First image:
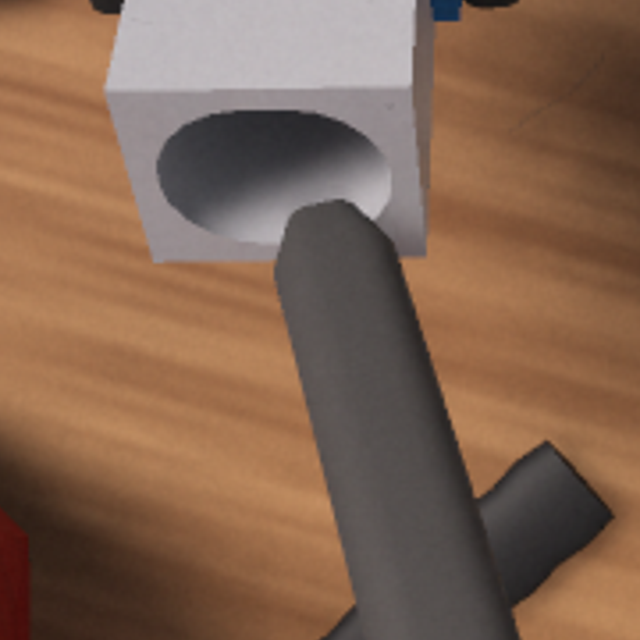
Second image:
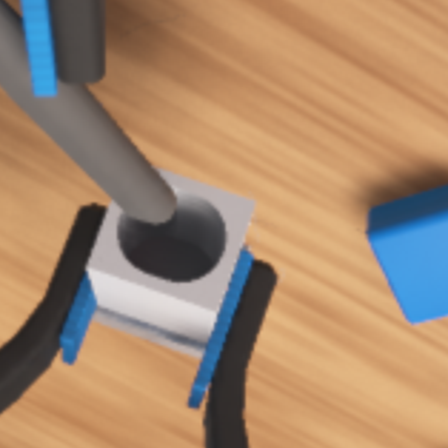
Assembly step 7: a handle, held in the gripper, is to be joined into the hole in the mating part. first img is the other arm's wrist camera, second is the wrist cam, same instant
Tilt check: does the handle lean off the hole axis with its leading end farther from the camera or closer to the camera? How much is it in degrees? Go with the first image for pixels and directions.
farther, 4 degrees
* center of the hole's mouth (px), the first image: [274, 179]
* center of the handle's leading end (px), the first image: [323, 219]
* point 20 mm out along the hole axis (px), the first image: [245, 427]
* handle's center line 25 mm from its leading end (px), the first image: [410, 525]
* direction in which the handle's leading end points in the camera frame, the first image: [-0.28, -0.72, 0.63]
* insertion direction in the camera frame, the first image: [-0.01, -0.76, 0.65]
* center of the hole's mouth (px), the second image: [171, 234]
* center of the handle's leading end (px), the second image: [156, 209]
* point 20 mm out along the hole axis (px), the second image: [173, 201]
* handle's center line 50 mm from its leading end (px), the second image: [31, 73]
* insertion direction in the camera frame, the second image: [0.04, 0.14, 0.99]
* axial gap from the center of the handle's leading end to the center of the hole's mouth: 1.7 mm
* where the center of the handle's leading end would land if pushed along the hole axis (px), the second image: [156, 212]
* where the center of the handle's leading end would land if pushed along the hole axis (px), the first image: [324, 201]
